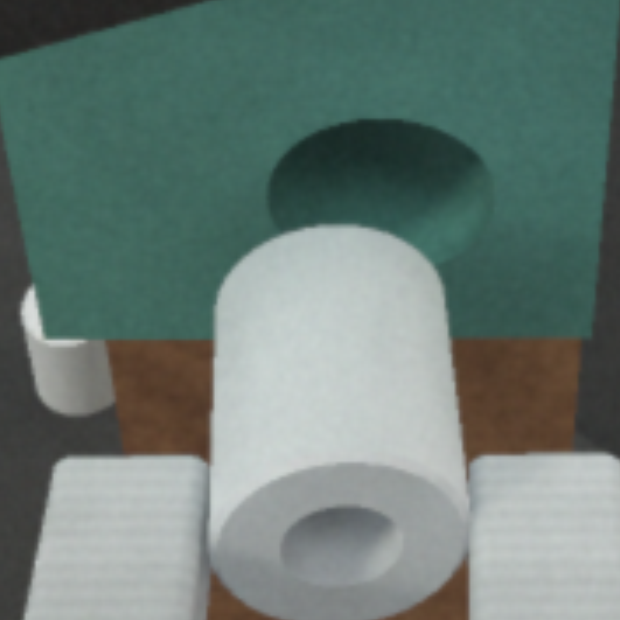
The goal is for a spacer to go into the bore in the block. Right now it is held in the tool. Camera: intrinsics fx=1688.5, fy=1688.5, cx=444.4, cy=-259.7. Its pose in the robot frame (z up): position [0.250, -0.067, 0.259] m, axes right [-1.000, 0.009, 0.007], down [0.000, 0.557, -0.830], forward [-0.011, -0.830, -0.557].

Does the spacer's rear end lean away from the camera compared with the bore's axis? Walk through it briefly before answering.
Leading end at (330, 310)
10 mm back along its center line: (336, 432)
If it were straight, that would be at (323, 442)
The difference has a component of 9.3 px towards the camera
At about 9.53 px/mm, that's 9.3 / 9.53 = 1.0 mm
Its rear end leans asin(1.0 / 10) = 6° that way, so its leading end points away from the camera
Final answer: no

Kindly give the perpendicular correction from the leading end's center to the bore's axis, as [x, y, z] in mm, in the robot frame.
[-3.4, 0.0, 5.1]

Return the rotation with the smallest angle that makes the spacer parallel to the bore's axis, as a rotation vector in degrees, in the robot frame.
[-5, 0, -5]

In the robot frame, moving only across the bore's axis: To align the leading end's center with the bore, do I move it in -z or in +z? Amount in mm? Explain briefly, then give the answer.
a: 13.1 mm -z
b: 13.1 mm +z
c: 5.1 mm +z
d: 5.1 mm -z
Move right ≈ 3.1 mm, along [-1.00, 0.00, -0.05]
Move away from the camera ≈ -5.3 mm, along [0.05, 0.00, -1.00]
z: 3.1 × -0.05 + -5.3 × -1.0 = 5.1 mm
Final answer: c

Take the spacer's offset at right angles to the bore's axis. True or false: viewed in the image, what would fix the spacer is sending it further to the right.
True

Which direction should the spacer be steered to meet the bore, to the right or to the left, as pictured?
It should be steered to the right.

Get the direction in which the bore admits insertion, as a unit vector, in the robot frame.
[0.00, -1.00, 0.00]

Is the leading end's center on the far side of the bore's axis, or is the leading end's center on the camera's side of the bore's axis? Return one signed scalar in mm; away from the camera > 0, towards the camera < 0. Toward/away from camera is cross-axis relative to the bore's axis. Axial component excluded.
5.3

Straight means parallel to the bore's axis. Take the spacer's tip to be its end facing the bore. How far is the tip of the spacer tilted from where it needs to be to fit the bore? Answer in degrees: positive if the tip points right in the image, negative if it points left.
-5°

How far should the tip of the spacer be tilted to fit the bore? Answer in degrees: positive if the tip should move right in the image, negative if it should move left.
+5°

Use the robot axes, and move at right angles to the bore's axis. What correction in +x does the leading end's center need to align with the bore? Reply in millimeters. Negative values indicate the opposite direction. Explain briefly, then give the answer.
Move right ≈ 3.1 mm, along [-1.00, 0.00, -0.05]
Move away from the camera ≈ -5.3 mm, along [0.05, 0.00, -1.00]
x: 3.1 × -1.0 + -5.3 × 0.05 = -3.4 mm
Final answer: -3.4
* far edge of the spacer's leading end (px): (329, 389)
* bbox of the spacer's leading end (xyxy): [216, 225, 443, 390]
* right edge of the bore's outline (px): (495, 202)
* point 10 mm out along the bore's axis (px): (378, 321)
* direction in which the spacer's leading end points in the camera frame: [-0.09, -0.47, 0.88]
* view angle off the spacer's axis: 47°
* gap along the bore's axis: 5.2 mm
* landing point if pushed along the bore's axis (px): (334, 248)
